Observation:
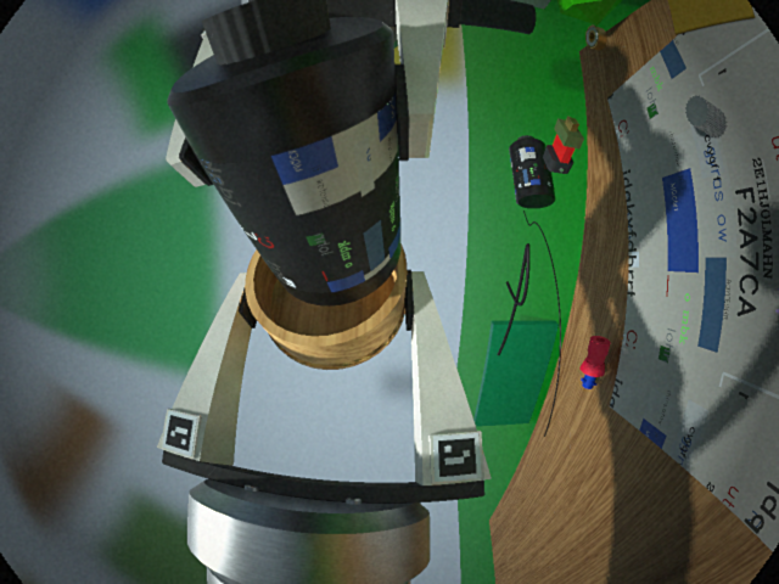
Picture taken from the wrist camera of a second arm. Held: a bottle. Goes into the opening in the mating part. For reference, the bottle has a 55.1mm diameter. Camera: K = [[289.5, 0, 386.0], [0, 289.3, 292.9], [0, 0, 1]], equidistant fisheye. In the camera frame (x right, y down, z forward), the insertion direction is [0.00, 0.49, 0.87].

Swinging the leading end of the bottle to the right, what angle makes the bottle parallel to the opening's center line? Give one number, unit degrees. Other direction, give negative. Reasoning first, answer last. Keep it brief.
Leading end at (336, 249)
50 mm back along its center line: (305, 153)
If it were straight, that would be at (315, 149)
The difference has a component of 11.1 px to the left
At about 3.33 px/mm, that's 11.1 / 3.33 = 3.3 mm
Its rear end leans asin(3.3 / 50) = 4° that way, so its leading end points to the right
Final answer: -4
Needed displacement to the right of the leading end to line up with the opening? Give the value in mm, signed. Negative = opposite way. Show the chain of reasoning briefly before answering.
Leading end at (336, 249), opening at (322, 266)
Gap along the axis ≈ 2.9 mm
Pushed straight in, it lands at (337, 253)
Its miss has a component of 17.7 px to the right
Scale that way ≈ 2.32 px/mm
Offset = 17.7 / 2.32 = 7.6 mm
Final answer: -7.6
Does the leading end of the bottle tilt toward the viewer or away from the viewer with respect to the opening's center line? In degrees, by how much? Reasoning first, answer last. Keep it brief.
Leading end at (336, 249)
50 mm back along its center line: (305, 153)
If it were straight, that would be at (315, 149)
The difference has a component of 1.7 px toward the viewer
At about 1.62 px/mm, that's 1.7 / 1.62 = 1.0 mm
Its rear end leans asin(1.0 / 50) = 1° that way, so its leading end points away from the viewer
Final answer: away, 1°
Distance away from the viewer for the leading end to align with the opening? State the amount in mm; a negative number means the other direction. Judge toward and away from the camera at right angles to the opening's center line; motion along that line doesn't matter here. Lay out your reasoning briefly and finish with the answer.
Leading end at (336, 249), opening at (322, 266)
Gap along the axis ≈ 2.9 mm
Pushed straight in, it lands at (337, 253)
Its miss has a component of 8.1 px away from the viewer
Scale that way ≈ 1.83 px/mm
Offset = 8.1 / 1.83 = 4.4 mm
Final answer: -4.4
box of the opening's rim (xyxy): [253, 213, 397, 335]
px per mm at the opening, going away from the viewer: 1.9
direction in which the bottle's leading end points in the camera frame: [0.06, 0.46, 0.89]
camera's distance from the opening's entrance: 12.4 cm
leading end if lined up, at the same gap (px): (321, 262)
